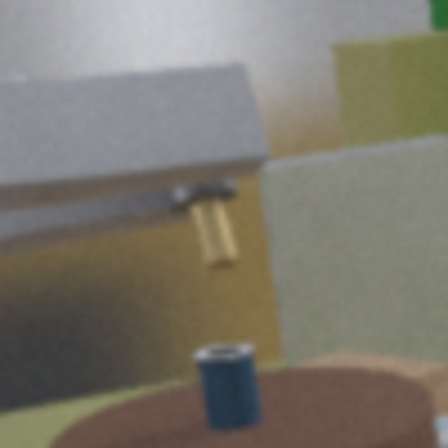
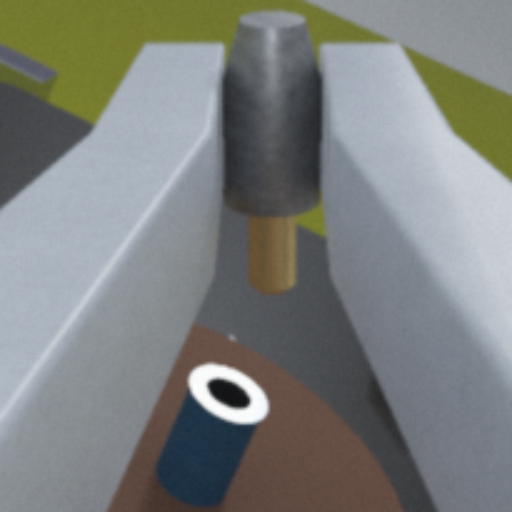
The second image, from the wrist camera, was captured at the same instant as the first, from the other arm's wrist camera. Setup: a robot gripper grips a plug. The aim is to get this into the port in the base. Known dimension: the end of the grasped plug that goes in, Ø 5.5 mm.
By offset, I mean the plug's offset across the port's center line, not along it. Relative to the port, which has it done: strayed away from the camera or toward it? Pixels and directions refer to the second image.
away
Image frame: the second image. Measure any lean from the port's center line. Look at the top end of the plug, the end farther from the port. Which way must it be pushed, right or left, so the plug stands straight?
Right
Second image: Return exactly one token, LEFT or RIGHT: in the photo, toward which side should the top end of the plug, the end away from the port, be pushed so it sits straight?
RIGHT
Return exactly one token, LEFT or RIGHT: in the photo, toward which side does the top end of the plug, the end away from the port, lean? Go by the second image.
LEFT
